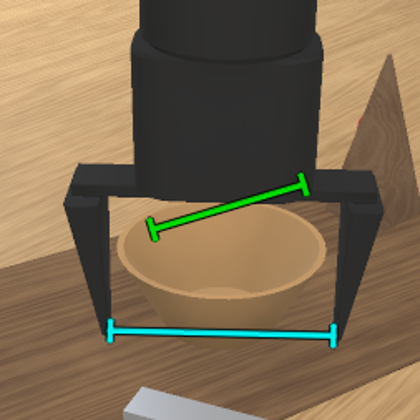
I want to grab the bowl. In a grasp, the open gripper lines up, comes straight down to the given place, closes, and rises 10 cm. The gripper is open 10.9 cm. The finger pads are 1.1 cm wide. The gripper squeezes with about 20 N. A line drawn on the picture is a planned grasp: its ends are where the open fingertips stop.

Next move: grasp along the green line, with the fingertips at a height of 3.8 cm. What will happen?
A finger hits the bowl on the way in.
